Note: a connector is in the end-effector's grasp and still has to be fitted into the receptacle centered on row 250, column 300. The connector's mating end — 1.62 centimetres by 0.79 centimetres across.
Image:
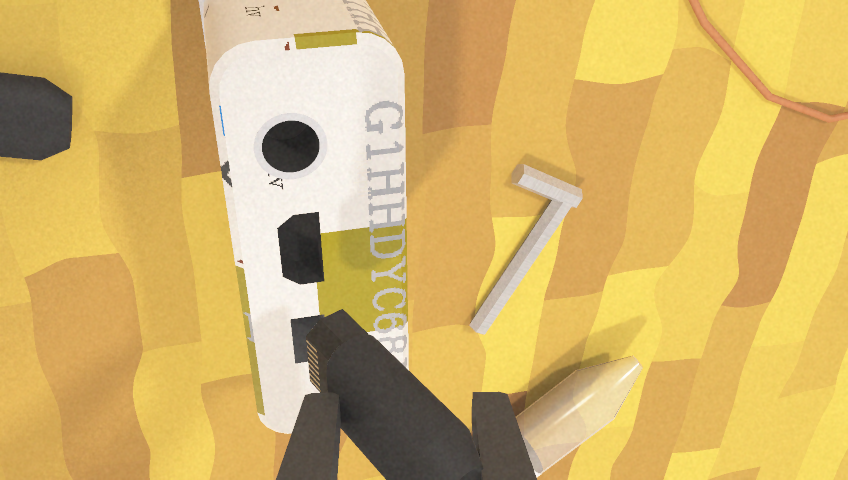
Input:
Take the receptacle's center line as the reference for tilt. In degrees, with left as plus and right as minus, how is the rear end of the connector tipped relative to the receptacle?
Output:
-23°

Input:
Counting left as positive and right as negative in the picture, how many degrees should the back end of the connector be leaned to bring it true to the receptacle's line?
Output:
23°

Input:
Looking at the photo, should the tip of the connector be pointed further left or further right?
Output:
It should be pointed further right.

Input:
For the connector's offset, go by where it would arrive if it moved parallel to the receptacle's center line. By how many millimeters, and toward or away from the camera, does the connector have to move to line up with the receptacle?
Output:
9.6 mm toward the camera.

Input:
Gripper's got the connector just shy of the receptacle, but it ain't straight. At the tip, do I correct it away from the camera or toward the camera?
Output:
Away
